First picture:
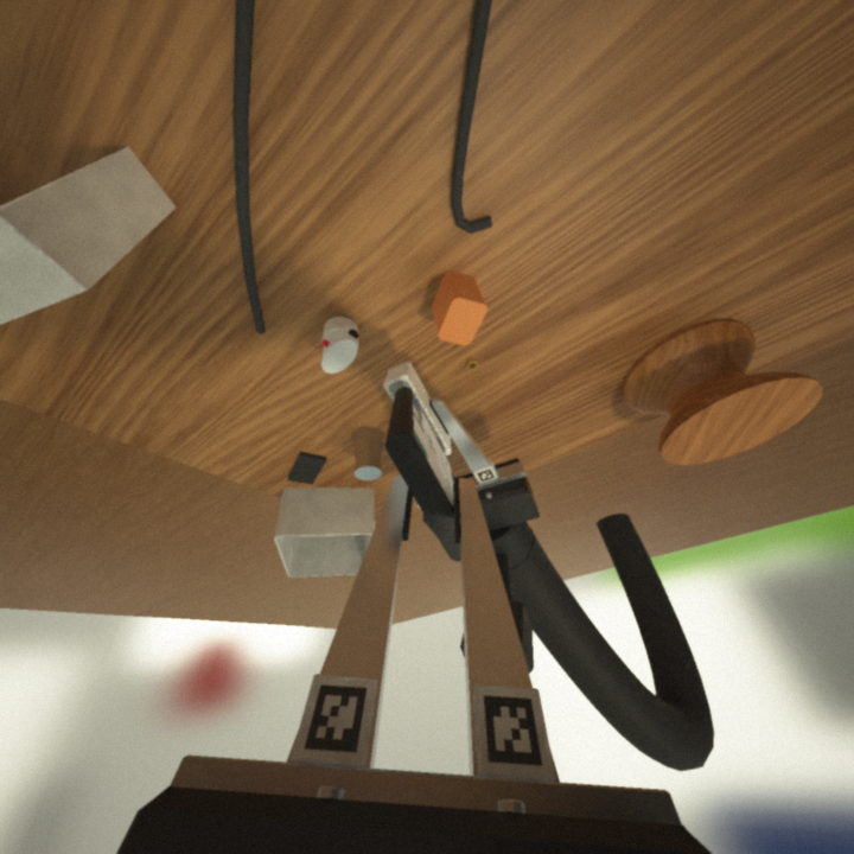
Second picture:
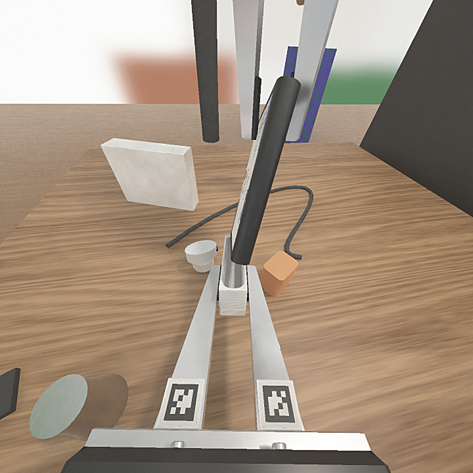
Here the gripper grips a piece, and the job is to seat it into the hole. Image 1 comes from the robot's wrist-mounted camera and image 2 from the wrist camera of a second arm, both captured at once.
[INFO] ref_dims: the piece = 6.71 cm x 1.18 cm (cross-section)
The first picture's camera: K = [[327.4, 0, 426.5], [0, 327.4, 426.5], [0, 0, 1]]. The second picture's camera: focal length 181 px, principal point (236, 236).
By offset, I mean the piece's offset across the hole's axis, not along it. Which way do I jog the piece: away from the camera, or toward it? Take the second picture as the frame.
away
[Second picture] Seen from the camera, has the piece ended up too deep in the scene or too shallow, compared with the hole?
Too shallow
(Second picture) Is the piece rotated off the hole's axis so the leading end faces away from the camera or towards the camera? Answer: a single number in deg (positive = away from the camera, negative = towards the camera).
-13
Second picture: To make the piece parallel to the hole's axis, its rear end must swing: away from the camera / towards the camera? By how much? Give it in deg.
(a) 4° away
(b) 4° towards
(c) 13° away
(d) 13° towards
d
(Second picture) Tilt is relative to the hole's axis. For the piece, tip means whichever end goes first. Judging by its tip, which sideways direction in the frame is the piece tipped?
Left
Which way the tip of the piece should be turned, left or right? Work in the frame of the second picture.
It should be turned to the right.
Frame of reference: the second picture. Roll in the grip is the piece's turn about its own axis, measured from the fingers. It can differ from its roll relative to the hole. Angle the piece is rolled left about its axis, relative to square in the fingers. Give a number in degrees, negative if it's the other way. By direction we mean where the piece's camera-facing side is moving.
-29
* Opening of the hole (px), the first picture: (419, 421)
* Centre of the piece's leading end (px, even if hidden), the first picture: (423, 430)
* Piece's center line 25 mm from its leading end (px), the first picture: (424, 443)
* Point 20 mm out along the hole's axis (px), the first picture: (417, 438)
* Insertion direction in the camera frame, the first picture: [0.05, -0.56, 0.82]
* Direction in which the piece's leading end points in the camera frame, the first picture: [-0.05, -0.30, 0.95]
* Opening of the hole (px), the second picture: (234, 256)
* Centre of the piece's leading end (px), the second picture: (237, 246)
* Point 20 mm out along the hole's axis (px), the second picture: (234, 233)
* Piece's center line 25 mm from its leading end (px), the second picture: (246, 214)
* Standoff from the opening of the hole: 10.5 mm
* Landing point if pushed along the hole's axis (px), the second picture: (237, 257)
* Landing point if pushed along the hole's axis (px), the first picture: (424, 422)
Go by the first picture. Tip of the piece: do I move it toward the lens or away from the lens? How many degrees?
Toward the lens, 17°
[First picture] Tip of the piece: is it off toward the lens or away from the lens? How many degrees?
Away from the lens, 17°
